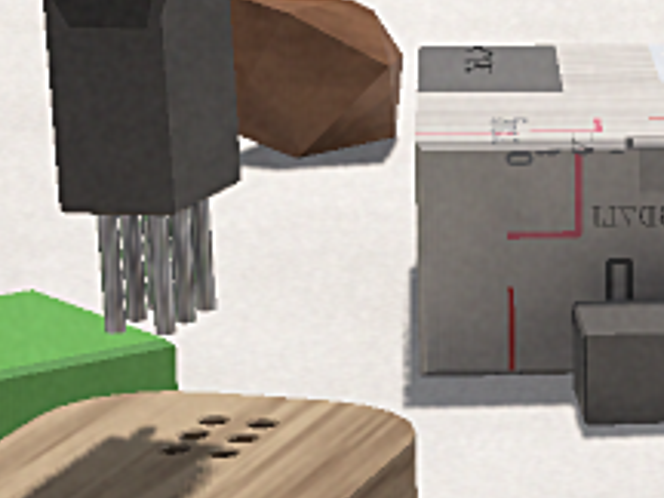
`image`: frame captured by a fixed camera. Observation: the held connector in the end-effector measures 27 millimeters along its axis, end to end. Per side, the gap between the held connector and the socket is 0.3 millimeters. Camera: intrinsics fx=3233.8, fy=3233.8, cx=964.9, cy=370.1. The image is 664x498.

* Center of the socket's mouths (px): (217, 436)
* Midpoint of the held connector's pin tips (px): (161, 320)
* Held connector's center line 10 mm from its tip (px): (151, 175)
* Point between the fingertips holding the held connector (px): (156, 11)
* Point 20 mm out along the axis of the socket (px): (206, 147)
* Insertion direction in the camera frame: [-0.02, 0.96, 0.27]
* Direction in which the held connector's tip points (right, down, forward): [0.01, 0.97, 0.25]
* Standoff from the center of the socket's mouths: 8 mm
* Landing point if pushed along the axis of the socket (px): (166, 428)
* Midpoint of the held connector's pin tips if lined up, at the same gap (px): (213, 327)
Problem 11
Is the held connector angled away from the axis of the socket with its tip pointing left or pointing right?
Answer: Right
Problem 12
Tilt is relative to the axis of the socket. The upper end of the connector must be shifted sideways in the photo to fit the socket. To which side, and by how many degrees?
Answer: Right, 1.5°
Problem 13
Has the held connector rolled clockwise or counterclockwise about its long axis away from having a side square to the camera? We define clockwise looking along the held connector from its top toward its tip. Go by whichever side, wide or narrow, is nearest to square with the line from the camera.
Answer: Clockwise
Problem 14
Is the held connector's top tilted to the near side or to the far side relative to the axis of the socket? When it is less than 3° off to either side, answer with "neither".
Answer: neither
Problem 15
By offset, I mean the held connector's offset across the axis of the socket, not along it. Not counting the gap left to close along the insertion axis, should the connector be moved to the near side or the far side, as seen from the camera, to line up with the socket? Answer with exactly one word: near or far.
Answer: near
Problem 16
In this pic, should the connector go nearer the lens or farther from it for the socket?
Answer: Nearer
